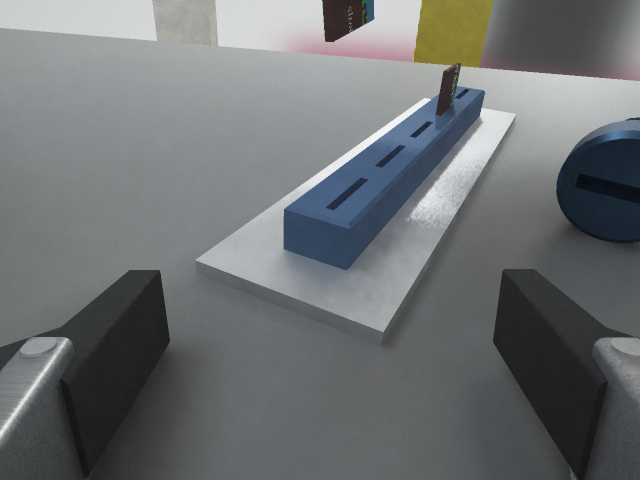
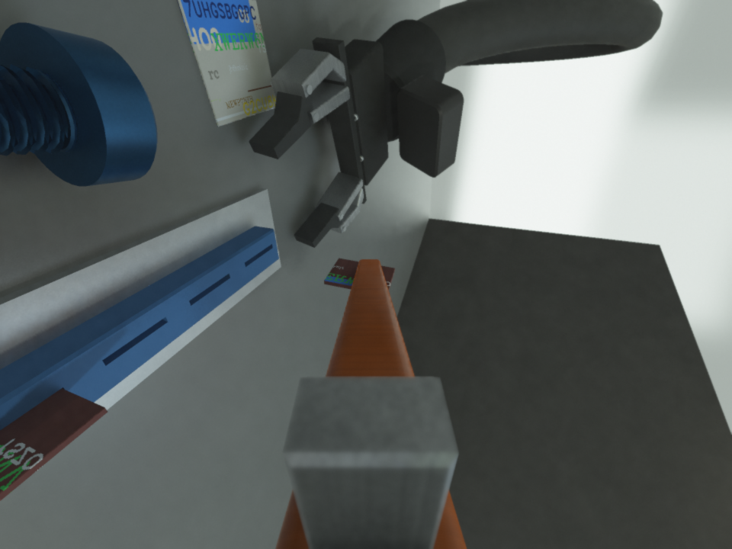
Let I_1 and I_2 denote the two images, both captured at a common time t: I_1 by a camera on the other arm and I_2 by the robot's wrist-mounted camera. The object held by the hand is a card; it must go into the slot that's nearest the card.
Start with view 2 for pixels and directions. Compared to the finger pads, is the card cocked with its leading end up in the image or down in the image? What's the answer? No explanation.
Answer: up
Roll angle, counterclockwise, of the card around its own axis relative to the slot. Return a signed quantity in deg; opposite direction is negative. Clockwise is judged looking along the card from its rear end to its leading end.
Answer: 0.0
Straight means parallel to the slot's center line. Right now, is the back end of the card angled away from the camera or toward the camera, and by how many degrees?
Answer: Away from the camera, 8.4 degrees
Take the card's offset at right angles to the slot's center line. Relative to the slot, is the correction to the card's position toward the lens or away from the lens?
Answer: Toward the lens
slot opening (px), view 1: (348, 192)
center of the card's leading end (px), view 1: (351, 30)
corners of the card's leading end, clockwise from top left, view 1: (325, 42), (366, 19), (374, 19), (333, 42)
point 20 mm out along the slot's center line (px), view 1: (354, 126)
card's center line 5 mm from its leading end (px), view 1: (350, 7)
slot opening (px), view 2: (259, 254)
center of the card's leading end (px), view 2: (331, 270)
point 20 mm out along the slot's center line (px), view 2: (290, 260)
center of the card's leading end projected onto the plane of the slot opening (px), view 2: (261, 257)
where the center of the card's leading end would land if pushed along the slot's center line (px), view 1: (338, 192)
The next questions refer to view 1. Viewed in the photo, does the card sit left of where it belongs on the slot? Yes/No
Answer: Yes
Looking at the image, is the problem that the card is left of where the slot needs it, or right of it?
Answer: It's left of it.
